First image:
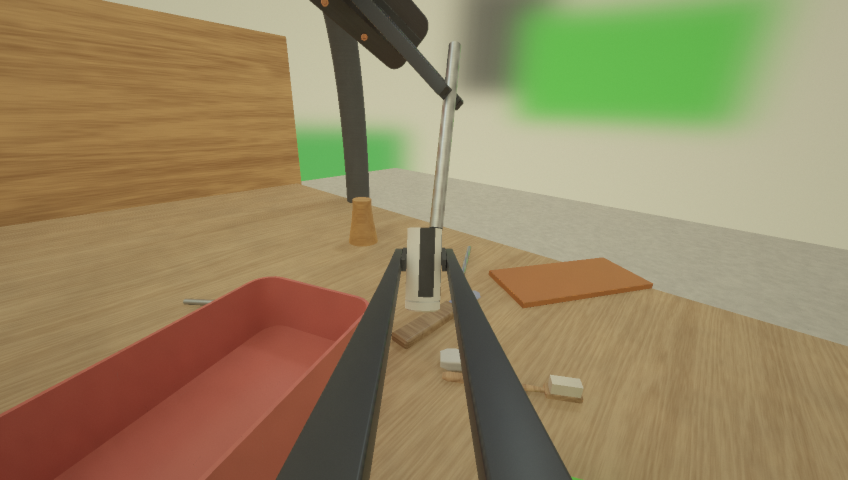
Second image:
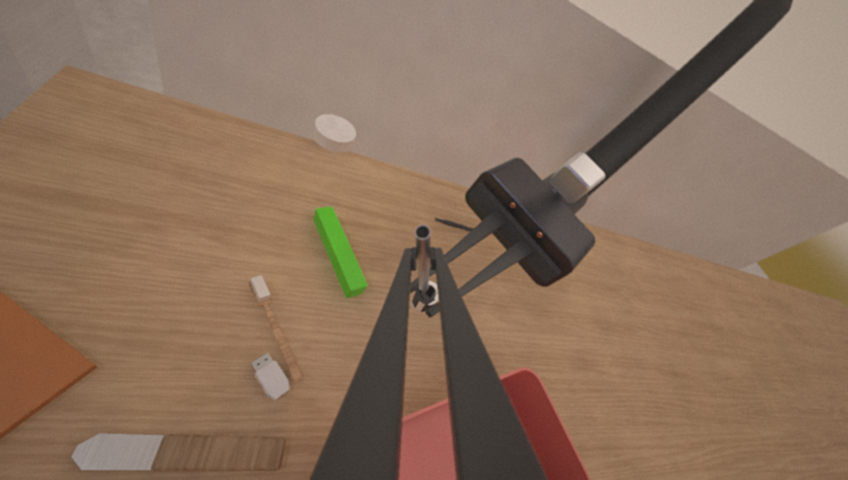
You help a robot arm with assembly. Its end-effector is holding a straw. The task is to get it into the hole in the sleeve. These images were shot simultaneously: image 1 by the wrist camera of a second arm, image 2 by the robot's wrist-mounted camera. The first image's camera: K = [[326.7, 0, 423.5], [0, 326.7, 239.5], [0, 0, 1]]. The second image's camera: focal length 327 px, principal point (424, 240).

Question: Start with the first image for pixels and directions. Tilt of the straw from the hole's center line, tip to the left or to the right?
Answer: left
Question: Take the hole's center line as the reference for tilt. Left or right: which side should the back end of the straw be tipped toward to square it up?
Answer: Left
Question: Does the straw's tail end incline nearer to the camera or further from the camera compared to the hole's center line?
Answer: further
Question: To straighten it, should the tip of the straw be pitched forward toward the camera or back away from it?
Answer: The tip should be pitched back away from the camera.
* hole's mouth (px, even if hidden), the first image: (424, 228)
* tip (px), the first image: (436, 228)
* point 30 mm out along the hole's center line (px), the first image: (427, 162)
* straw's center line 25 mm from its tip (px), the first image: (441, 174)
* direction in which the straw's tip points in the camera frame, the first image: [-0.11, 0.98, -0.14]
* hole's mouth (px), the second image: (428, 292)
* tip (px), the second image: (423, 286)
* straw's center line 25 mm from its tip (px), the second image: (423, 276)
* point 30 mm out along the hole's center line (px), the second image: (434, 281)
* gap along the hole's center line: 1 mm
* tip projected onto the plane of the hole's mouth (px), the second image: (423, 286)
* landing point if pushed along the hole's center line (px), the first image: (435, 229)
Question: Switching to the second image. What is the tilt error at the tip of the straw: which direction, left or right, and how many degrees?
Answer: Right, 6°
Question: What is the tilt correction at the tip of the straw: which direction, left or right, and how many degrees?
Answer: Left, 6°
